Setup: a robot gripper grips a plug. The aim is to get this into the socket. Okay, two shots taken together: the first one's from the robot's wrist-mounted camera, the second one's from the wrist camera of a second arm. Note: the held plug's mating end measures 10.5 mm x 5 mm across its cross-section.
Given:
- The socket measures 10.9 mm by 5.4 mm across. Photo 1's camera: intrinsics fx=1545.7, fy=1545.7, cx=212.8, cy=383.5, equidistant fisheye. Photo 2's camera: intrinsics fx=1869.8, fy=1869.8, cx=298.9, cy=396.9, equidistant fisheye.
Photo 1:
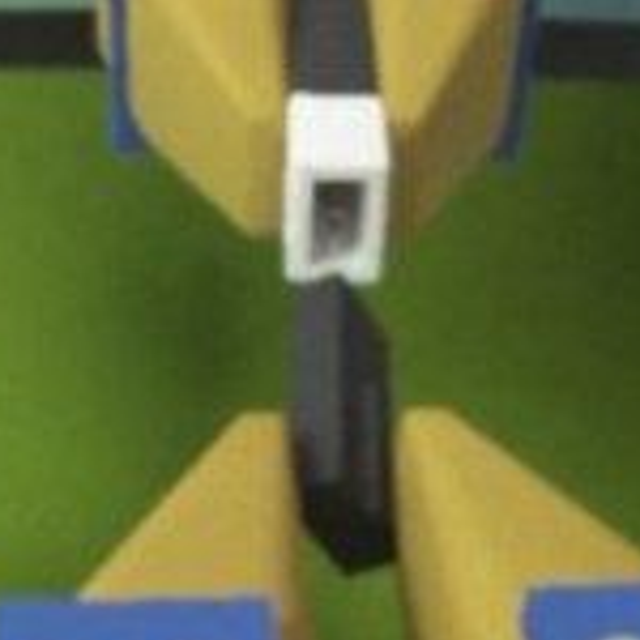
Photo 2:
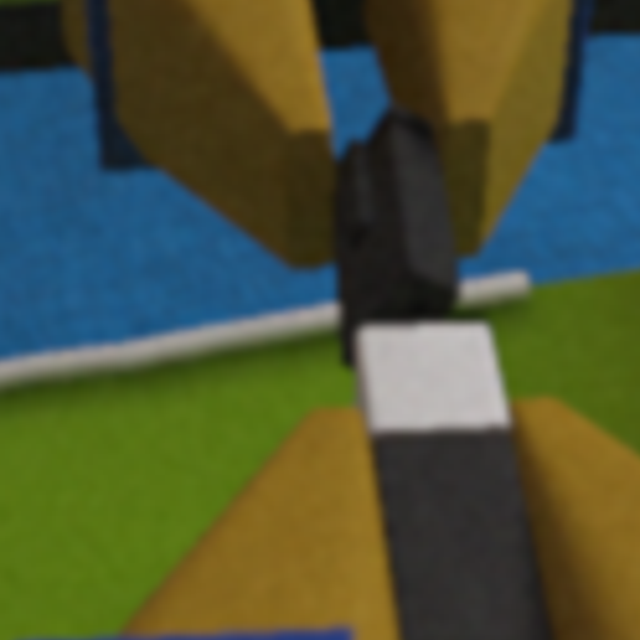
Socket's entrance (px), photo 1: (337, 224)
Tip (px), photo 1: (341, 313)
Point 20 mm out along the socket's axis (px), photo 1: (346, 366)
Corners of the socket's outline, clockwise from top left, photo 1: (311, 177), (369, 179), (362, 268), (307, 267)
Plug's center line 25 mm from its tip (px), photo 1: (342, 528)
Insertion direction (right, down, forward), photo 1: [0.02, -0.69, 0.72]
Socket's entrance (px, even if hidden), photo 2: (418, 405)
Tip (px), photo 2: (401, 330)
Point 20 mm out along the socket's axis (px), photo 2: (391, 244)
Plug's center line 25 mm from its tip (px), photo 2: (381, 168)
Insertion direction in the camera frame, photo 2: [0.06, 0.63, -0.77]
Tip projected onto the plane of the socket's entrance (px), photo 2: (416, 423)
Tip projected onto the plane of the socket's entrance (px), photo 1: (337, 238)

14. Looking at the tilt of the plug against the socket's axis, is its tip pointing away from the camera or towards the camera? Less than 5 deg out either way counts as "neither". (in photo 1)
neither

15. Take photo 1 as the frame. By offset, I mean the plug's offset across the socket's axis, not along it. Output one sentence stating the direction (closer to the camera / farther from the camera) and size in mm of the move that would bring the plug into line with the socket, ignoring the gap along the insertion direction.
Move it 1.8 mm closer to the camera.

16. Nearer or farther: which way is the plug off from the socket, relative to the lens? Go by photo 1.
Farther

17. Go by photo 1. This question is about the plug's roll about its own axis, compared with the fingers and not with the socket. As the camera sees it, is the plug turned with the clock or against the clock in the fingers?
against

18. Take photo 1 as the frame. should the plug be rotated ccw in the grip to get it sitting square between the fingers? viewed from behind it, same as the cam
no

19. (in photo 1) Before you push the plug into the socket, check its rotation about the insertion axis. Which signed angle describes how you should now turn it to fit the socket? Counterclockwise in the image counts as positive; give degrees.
-30°

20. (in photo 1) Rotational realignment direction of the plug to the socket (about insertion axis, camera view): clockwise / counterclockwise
clockwise

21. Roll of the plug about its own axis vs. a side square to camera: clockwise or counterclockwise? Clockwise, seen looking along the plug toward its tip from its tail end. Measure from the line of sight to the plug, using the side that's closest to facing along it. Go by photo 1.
Counterclockwise

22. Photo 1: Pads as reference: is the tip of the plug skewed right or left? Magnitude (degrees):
Right, 5 deg
